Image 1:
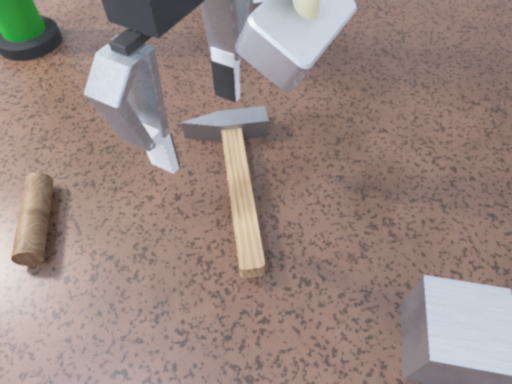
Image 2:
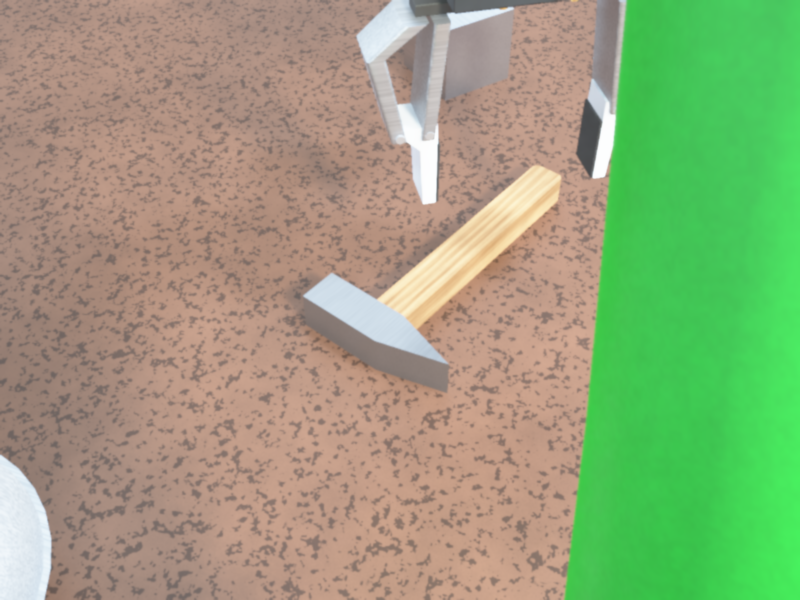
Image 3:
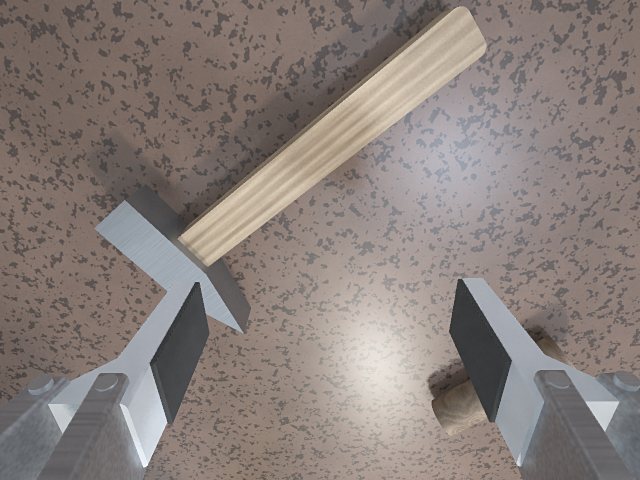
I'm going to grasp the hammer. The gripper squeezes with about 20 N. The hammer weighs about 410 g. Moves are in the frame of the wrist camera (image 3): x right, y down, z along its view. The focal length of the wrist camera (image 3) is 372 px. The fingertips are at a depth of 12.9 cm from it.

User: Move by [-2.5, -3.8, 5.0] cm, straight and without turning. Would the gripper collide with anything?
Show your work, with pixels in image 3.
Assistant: Path of the gripper's tip: [328, 307] to [274, 210]
Height above the table: 9.2 cm to 3.0 cm
Nothing is in the way.
Answer: No

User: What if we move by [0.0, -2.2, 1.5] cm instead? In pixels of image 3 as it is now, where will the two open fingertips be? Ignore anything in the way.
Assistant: [216, 245] and [437, 242]
